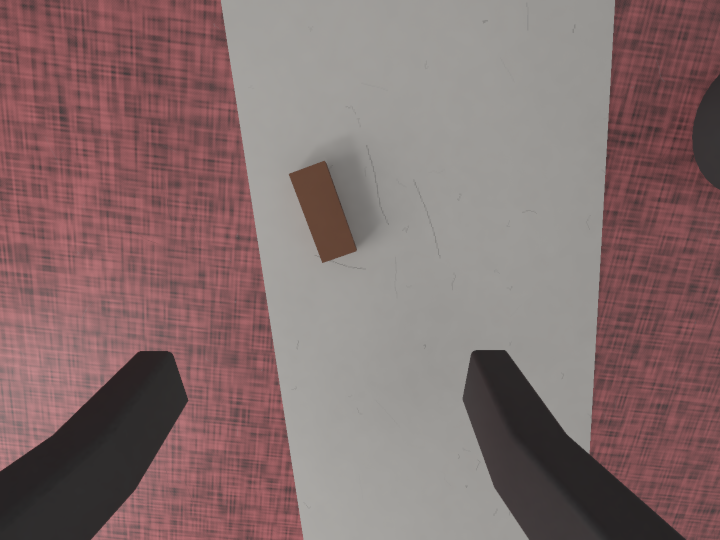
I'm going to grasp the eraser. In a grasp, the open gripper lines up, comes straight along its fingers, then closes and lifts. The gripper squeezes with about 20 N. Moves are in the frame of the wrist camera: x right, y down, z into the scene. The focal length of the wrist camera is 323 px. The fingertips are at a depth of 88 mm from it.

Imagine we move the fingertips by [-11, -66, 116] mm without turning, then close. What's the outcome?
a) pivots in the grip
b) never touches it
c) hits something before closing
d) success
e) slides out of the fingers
d
